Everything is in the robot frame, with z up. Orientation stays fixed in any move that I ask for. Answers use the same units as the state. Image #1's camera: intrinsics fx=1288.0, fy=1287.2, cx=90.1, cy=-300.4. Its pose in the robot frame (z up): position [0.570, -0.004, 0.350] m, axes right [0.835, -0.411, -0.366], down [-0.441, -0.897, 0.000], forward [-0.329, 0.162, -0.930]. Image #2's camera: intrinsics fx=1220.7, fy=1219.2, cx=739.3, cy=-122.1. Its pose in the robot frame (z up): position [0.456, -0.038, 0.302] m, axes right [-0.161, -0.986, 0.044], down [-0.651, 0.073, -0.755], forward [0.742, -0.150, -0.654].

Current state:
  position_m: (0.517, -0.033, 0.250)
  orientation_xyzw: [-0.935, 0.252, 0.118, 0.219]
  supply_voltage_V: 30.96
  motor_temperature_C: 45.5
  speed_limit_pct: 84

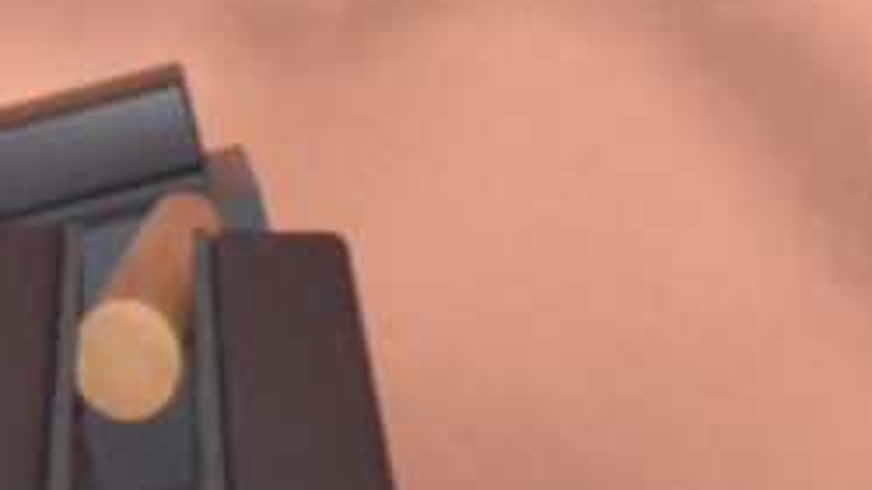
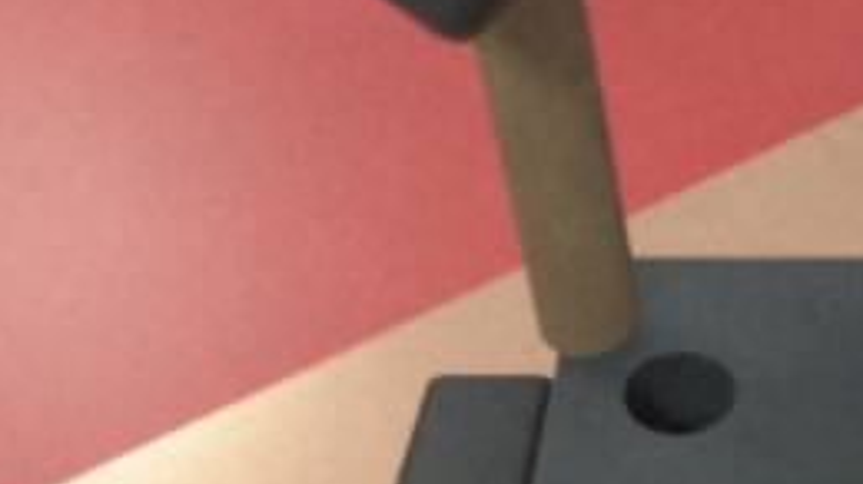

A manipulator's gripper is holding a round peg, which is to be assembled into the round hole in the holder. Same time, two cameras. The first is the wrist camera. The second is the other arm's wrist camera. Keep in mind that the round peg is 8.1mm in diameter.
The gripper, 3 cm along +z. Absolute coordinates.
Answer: (0.517, -0.033, 0.280)

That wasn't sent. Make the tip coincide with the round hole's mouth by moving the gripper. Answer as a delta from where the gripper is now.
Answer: (-0.008, -0.006, 0.001)
